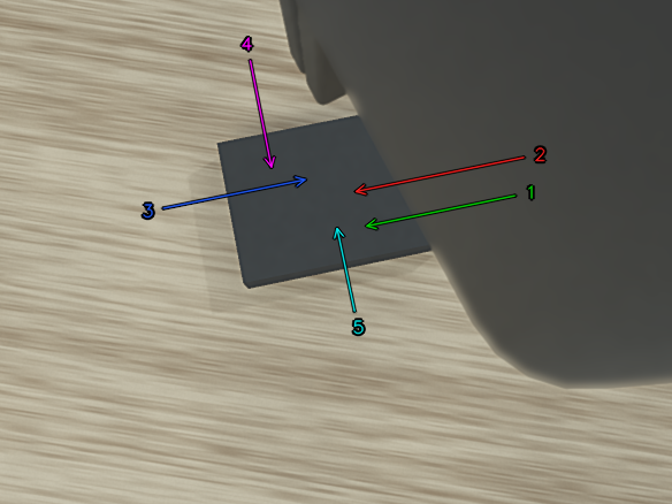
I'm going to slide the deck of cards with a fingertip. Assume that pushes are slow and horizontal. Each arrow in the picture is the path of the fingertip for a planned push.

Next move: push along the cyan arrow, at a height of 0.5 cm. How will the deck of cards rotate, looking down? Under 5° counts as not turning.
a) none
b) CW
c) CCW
a
